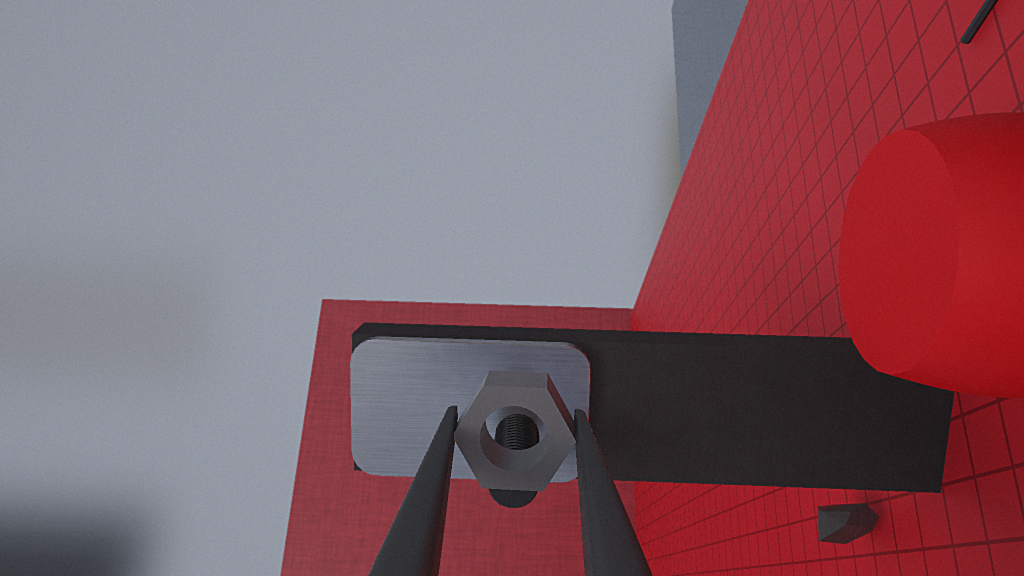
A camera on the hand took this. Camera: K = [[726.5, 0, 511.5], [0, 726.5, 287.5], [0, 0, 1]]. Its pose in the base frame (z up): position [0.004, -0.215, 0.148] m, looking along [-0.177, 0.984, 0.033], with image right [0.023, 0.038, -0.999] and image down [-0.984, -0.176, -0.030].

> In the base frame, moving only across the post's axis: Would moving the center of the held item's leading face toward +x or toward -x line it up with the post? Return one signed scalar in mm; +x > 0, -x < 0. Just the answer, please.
-31

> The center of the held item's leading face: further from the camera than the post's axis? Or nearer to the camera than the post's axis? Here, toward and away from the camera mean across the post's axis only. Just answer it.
Nearer

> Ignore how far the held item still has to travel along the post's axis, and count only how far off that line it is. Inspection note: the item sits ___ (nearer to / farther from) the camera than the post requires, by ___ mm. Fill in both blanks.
Nearer to, 31 mm

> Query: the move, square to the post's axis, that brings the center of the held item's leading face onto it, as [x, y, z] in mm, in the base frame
[-31.2, 0.0, 1.3]

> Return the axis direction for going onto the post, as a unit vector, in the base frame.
[0.00, 1.00, 0.00]
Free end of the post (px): (513,485)
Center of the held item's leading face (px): (517,419)
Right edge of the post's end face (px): (537,487)
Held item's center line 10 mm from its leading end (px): (514,433)
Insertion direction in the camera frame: [0.04, -0.18, 0.98]
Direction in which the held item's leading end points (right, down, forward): [0.07, -0.15, 0.99]
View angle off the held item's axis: 19°
